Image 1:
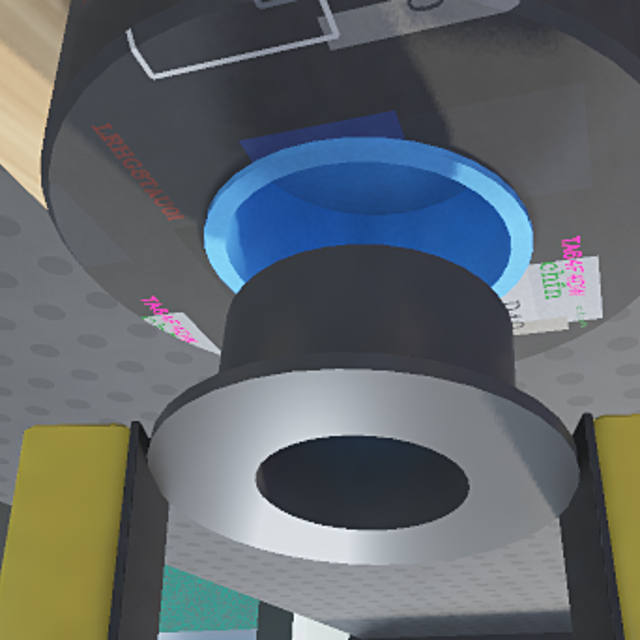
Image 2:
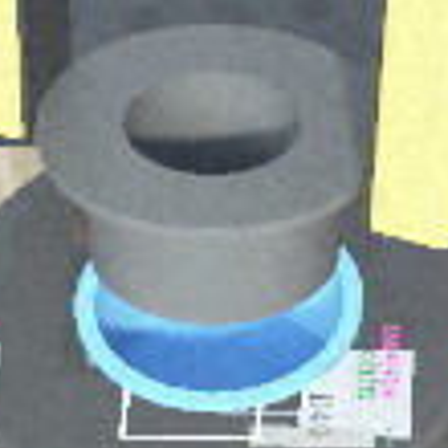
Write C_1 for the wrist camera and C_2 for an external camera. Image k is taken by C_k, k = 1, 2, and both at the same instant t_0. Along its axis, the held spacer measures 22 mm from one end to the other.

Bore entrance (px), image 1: (367,256)
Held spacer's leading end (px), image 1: (368,342)
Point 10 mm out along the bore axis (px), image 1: (365,320)
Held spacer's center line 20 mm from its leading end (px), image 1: (362,474)
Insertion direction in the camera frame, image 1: [0.03, -0.93, 0.35]
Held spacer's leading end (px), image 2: (214,246)
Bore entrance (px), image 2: (219,299)
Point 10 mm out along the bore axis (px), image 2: (215,252)
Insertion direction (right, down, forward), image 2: [0.02, 0.54, 0.84]
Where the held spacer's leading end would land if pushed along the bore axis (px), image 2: (218,306)
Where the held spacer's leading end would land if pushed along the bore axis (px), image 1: (371,262)
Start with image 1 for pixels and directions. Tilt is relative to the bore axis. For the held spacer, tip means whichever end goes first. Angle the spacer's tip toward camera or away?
toward
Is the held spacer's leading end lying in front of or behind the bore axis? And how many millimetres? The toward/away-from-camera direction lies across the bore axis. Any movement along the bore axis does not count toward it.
Behind, 1 mm
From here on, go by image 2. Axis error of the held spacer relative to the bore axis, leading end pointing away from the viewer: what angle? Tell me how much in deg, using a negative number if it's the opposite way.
-8
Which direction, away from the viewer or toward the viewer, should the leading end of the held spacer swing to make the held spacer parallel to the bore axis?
Away
